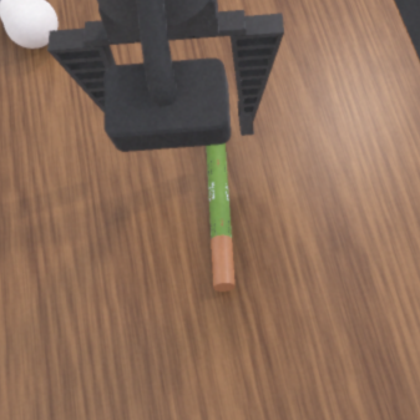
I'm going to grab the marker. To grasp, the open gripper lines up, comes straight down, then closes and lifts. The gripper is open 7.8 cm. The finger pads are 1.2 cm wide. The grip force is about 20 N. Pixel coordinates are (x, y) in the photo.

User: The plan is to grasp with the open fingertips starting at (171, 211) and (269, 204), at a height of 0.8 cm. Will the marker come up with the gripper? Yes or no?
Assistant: Yes
